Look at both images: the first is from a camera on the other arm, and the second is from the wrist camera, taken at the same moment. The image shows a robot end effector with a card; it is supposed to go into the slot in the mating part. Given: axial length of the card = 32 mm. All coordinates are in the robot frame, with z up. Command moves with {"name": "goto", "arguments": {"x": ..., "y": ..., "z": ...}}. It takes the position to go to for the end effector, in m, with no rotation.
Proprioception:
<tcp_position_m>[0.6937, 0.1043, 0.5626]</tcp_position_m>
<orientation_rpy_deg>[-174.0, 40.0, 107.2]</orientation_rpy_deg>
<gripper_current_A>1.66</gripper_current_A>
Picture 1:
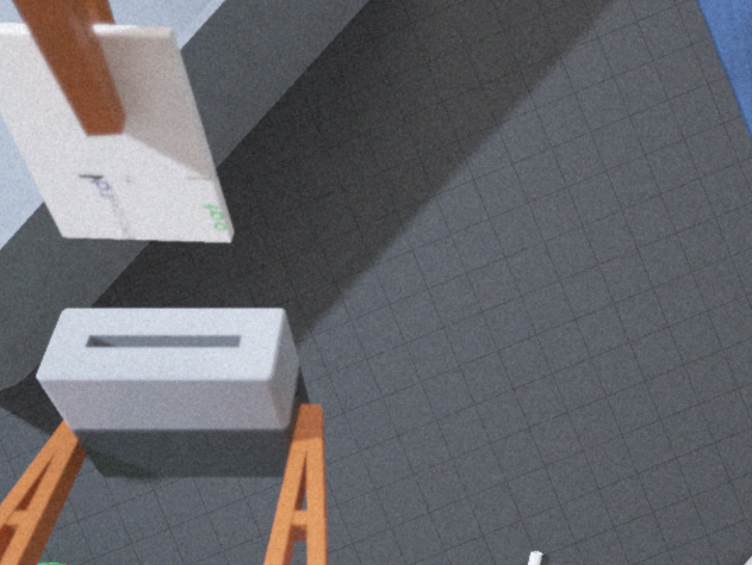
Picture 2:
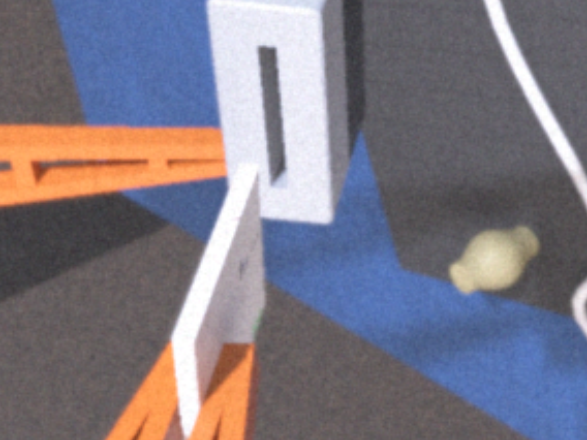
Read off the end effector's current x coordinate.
0.6937 m
